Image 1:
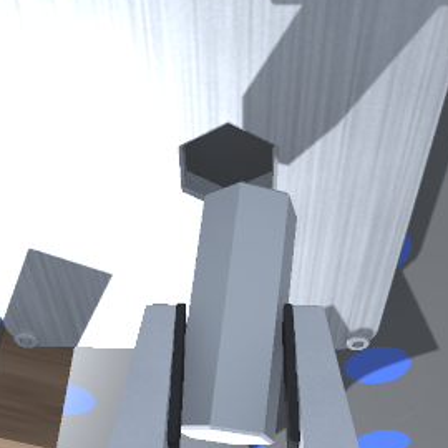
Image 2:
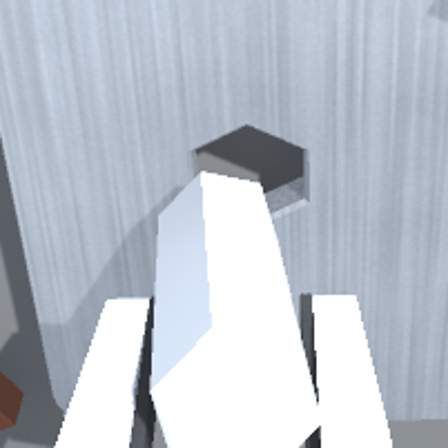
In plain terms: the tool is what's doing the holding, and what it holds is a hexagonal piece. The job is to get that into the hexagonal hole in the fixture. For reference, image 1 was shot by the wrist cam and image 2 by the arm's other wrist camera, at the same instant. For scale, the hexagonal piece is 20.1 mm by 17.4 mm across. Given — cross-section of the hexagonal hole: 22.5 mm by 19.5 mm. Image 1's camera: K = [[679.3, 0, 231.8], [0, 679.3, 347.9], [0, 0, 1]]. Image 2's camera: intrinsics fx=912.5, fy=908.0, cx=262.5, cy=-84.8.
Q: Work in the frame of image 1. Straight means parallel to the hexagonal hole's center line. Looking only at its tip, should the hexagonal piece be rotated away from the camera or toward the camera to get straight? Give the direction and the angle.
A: Away from the camera, 21°
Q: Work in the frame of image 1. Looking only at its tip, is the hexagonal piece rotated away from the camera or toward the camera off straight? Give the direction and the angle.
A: Toward the camera, 21°
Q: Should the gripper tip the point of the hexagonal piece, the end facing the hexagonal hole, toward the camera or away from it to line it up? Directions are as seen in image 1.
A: Away from it
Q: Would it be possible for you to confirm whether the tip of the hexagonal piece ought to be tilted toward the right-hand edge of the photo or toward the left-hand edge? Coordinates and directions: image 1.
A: It ought to be tilted toward the left-hand edge.
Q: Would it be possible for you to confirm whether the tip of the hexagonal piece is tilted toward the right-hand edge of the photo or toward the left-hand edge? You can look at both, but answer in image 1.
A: It is tilted toward the right-hand edge.
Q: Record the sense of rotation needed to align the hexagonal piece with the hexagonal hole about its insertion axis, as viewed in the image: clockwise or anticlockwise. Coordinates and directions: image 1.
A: clockwise
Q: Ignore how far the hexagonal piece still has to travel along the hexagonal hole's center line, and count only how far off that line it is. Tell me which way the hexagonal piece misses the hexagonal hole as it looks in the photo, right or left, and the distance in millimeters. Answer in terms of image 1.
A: Right, 5 millimeters
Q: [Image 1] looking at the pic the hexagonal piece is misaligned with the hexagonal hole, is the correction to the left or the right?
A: to the left
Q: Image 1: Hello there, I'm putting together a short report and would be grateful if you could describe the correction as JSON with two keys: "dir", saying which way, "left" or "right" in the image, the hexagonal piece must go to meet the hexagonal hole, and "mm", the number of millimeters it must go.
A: {"dir": "left", "mm": 5}
